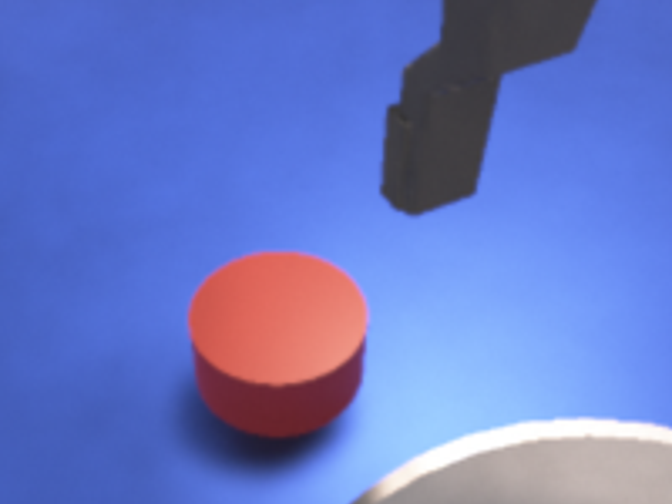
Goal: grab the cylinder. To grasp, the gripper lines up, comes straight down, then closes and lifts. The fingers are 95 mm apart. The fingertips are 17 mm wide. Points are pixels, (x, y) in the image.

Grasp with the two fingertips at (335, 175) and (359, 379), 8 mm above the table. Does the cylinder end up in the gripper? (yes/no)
no
